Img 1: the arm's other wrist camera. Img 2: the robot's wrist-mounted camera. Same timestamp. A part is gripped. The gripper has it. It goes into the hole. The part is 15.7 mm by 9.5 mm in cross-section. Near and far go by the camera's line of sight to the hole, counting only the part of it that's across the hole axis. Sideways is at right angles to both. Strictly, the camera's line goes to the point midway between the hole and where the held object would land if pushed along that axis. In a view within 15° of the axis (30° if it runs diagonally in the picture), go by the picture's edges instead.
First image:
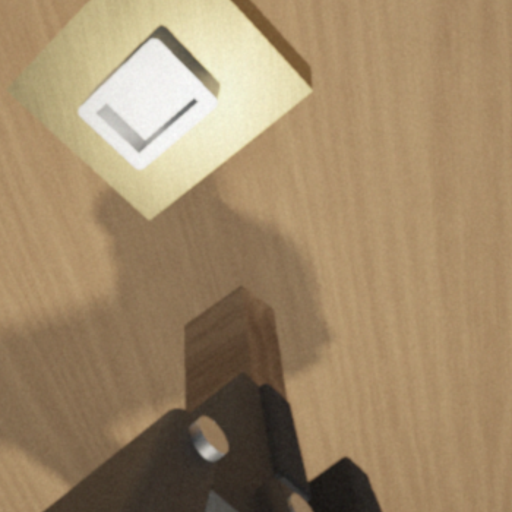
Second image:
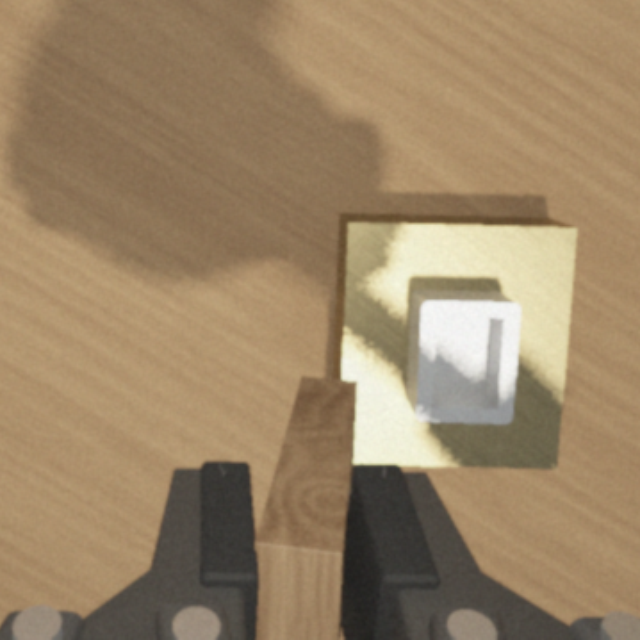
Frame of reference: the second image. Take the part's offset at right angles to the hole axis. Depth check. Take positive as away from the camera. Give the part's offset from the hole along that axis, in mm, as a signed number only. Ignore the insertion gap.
-20.4

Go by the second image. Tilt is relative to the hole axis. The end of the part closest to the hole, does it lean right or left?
It leans right.

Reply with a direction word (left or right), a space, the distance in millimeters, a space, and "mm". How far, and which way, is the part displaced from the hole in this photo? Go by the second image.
left 28.8 mm

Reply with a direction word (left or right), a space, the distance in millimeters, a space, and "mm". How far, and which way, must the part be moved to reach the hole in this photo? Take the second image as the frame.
right 28.8 mm

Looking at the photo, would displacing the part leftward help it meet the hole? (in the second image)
No
